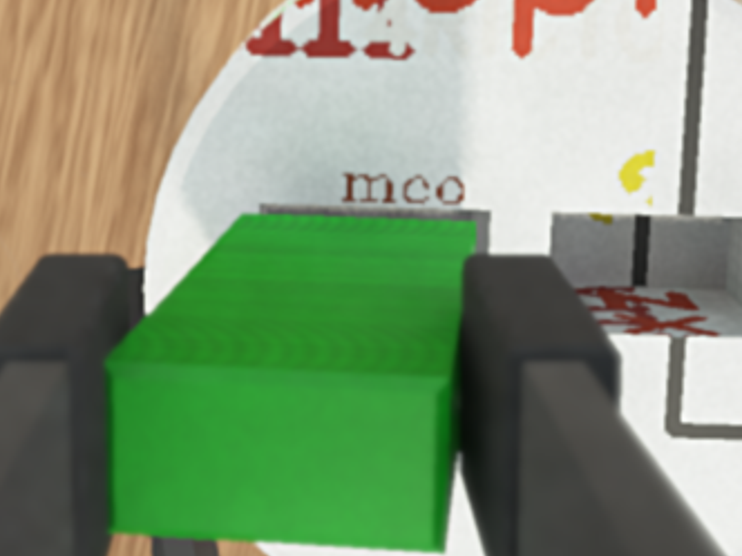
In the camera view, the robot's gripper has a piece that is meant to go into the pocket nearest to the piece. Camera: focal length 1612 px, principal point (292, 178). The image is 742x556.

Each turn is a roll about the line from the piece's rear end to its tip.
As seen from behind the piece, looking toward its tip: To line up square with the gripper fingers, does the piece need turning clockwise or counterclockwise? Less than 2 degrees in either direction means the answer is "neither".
neither
